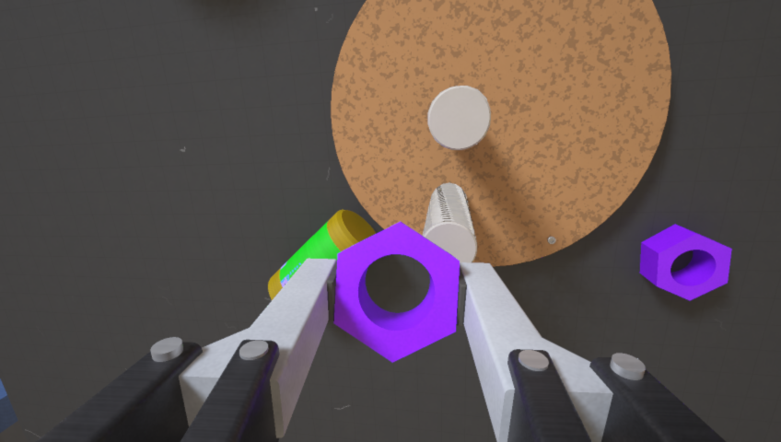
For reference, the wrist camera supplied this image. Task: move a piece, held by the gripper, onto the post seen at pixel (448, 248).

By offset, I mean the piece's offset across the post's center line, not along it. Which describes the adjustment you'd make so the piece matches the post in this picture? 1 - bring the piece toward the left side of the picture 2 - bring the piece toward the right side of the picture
2
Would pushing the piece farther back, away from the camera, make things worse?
Yes
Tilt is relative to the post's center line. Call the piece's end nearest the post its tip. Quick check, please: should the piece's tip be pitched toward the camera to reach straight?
Yes
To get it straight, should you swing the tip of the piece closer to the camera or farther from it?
closer
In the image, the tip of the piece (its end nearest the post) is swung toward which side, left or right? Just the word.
left
